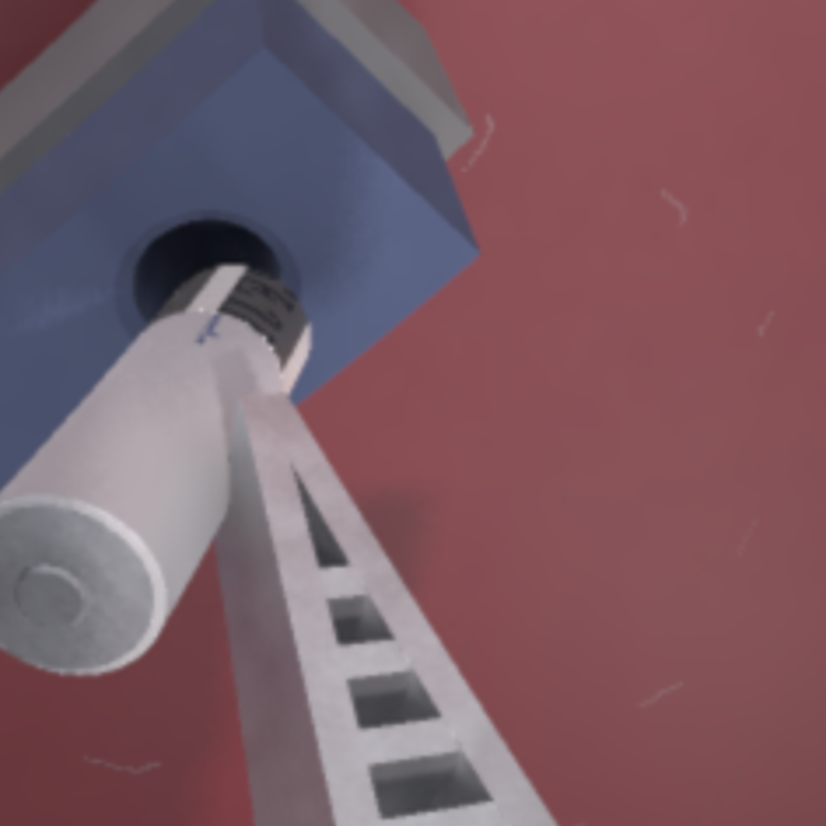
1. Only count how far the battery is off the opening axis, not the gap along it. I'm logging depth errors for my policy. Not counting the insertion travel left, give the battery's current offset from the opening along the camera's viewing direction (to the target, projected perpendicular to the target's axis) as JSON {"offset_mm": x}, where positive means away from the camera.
{"offset_mm": 1.7}
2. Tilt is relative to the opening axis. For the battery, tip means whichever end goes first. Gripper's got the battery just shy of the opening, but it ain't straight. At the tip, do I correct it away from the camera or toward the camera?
Toward
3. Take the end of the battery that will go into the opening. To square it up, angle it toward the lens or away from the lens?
Toward the lens
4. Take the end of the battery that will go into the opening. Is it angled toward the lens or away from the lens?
Away from the lens
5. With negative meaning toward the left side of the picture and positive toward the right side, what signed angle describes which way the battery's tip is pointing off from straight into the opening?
+13°
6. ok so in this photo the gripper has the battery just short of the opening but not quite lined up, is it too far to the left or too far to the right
too far to the right
